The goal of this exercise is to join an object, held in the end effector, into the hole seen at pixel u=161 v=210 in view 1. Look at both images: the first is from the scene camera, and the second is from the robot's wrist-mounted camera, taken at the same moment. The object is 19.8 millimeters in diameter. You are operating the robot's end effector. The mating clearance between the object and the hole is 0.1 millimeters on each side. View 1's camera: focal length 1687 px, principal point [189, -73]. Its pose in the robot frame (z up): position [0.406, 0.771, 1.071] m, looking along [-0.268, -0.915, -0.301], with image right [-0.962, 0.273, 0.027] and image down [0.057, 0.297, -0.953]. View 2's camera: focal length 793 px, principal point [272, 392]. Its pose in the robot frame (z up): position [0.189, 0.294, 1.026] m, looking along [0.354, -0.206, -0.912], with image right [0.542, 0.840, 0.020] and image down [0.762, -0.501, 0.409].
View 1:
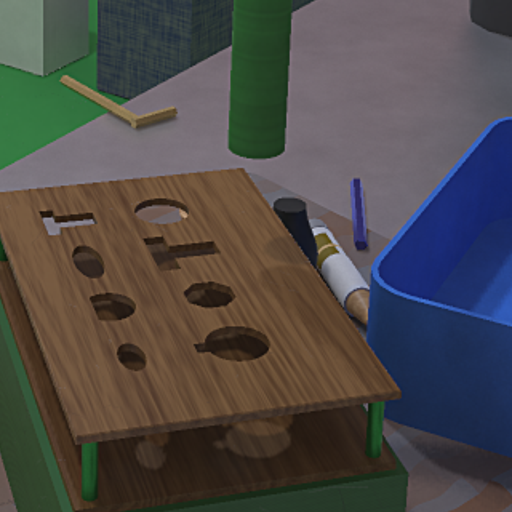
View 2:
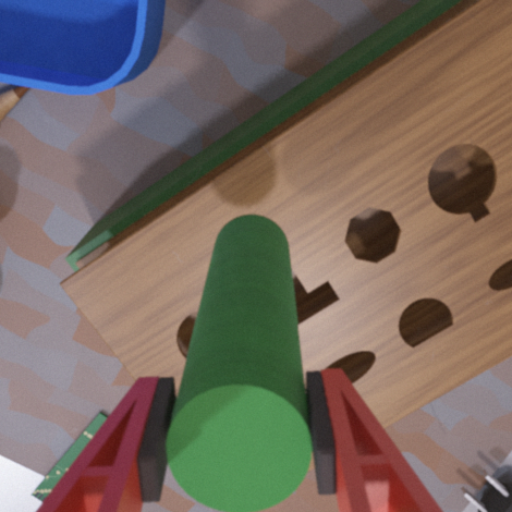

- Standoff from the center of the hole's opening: 38.4 mm
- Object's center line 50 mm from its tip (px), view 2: [247, 313]
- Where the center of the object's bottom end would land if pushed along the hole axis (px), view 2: [252, 220]
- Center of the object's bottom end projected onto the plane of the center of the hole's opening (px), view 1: [252, 246]
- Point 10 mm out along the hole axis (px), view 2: [205, 350]
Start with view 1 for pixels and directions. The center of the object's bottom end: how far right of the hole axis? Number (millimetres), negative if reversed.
33.0
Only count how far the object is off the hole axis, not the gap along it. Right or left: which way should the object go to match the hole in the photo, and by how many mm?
Left, 33.0 mm
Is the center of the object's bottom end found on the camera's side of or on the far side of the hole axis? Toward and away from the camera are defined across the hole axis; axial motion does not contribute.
Camera's side
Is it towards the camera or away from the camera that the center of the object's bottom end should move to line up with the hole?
Away
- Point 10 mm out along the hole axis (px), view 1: [162, 186]
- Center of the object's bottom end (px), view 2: [251, 252]
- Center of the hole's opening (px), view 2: [207, 339]
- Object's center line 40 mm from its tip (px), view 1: [261, 38]
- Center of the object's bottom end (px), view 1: [256, 147]
